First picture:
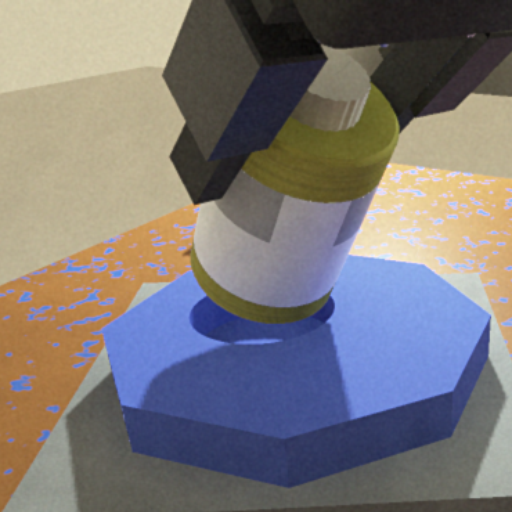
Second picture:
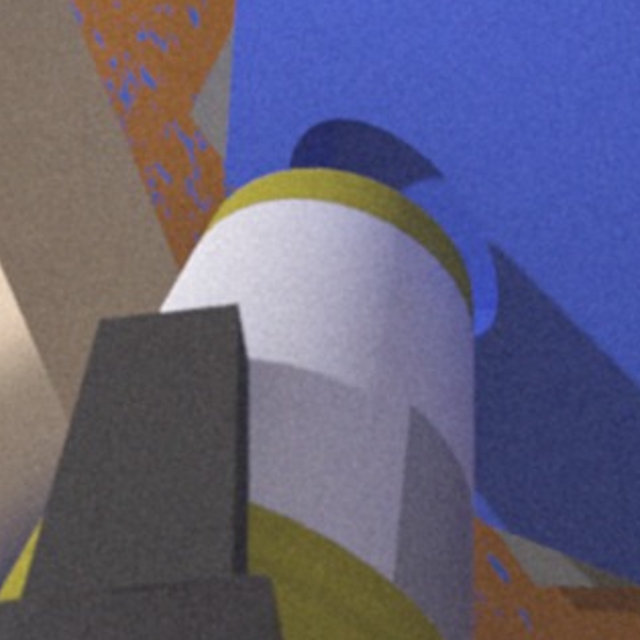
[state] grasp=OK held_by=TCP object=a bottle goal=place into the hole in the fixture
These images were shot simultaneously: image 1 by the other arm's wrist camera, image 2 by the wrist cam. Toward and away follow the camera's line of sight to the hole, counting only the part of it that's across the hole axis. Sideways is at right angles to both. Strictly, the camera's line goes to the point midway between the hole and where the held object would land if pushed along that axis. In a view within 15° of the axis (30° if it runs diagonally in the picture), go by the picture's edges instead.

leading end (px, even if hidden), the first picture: (263, 269)
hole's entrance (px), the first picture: (263, 309)
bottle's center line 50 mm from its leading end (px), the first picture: (290, 184)
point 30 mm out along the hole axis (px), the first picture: (256, 245)
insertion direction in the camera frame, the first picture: [0.00, 0.88, 0.48]
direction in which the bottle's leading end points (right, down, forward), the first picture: [-0.36, 0.58, 0.73]
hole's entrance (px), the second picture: (379, 236)
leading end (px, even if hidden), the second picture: (333, 278)
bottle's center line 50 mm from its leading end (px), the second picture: (275, 491)
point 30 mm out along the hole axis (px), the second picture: (295, 304)
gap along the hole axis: 0.0193 m
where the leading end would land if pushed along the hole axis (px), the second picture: (385, 235)
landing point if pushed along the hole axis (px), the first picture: (267, 309)
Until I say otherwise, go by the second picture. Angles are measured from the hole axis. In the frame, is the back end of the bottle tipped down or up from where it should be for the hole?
down
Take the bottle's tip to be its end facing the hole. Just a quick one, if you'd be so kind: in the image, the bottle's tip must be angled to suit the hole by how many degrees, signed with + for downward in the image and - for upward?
+23°
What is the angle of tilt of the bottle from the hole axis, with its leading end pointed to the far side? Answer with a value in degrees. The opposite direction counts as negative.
21
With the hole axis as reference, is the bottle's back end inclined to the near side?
yes
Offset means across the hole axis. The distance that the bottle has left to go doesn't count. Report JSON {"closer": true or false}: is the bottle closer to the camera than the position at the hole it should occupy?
{"closer": true}
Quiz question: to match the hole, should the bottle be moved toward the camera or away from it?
Away from it
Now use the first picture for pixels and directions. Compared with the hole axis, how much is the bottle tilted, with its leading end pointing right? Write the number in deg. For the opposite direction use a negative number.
-16
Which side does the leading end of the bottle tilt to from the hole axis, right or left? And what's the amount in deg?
left, 16°
